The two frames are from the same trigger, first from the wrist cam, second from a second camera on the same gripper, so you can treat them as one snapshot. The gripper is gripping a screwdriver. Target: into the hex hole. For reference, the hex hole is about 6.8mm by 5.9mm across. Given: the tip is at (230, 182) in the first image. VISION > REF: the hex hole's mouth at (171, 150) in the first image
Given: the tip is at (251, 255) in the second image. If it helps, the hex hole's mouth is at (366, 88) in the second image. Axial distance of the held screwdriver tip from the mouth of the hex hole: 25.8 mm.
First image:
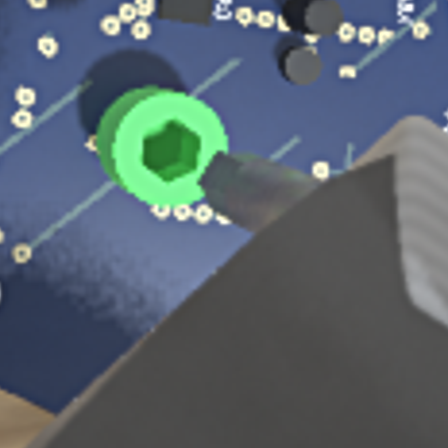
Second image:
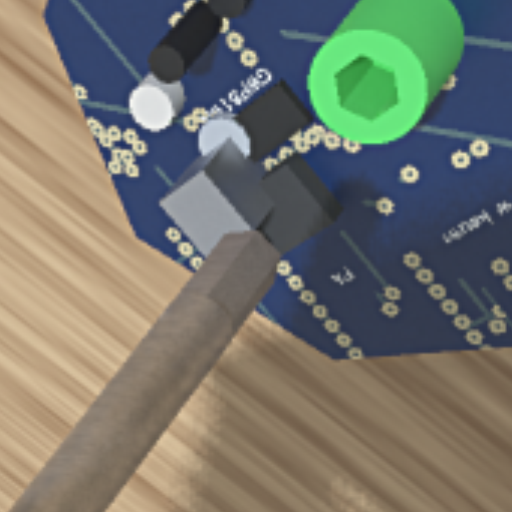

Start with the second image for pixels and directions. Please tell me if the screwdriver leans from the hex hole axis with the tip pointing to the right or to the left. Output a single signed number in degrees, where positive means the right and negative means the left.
0
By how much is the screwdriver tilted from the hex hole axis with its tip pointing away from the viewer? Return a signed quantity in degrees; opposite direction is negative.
0
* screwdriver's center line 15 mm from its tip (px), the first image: (278, 203)
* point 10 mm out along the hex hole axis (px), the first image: (195, 161)
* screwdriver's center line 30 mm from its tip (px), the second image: (84, 475)
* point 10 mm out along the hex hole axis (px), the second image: (320, 148)
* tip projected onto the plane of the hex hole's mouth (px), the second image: (374, 94)
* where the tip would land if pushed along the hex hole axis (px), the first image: (162, 152)
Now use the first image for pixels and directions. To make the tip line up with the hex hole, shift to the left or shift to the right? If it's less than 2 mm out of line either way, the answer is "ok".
ok
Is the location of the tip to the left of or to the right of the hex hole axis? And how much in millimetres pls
left, 0.9 mm
